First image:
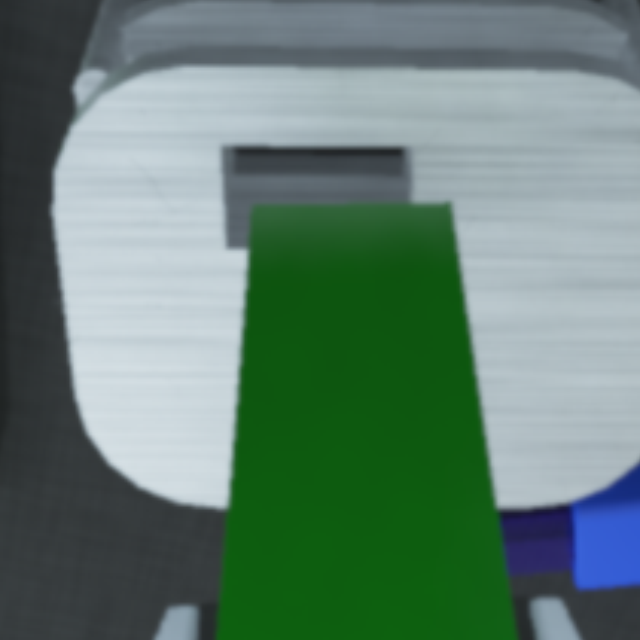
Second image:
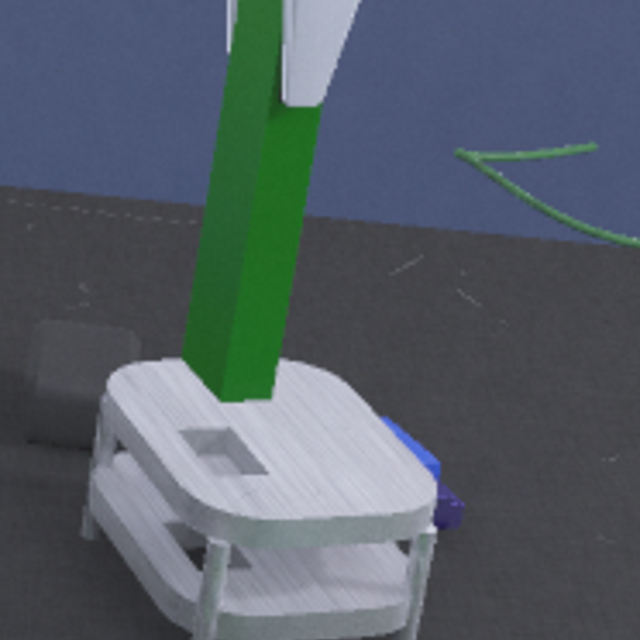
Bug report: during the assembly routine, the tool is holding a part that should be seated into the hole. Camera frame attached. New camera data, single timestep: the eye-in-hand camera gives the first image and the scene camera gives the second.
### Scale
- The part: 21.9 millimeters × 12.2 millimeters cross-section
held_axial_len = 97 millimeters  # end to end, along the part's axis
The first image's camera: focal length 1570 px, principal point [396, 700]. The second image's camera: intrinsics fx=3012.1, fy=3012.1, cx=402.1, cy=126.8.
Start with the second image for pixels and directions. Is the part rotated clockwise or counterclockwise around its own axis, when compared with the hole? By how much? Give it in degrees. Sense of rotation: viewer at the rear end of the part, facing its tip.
1° counterclockwise

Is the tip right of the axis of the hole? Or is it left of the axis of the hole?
left

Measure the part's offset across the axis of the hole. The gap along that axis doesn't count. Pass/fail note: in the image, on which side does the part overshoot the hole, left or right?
Left

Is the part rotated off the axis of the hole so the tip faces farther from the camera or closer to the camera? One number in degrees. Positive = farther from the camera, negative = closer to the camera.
0

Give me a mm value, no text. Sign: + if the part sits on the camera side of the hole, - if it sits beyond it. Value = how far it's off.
-3.4

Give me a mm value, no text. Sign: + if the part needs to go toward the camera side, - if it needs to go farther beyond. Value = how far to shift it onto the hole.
3.4

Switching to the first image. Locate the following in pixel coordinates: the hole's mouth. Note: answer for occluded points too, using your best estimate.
[318, 199]

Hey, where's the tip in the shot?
[352, 255]

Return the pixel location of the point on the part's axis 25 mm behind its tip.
[356, 366]

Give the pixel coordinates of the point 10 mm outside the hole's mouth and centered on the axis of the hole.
[318, 236]

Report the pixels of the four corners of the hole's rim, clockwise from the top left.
[220, 144], [415, 147], [411, 251], [225, 250]

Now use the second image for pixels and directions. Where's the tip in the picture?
[226, 379]

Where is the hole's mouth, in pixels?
[222, 451]

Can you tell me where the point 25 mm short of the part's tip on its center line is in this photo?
[243, 273]

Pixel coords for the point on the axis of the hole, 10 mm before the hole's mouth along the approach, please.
[229, 410]

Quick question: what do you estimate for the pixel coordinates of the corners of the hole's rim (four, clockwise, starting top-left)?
[176, 429], [231, 427], [270, 474], [214, 477]

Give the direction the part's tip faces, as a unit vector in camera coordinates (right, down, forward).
[-0.17, 0.93, 0.32]

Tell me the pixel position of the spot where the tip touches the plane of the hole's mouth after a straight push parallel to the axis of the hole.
[215, 443]

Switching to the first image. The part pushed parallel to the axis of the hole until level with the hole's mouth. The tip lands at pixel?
[350, 198]
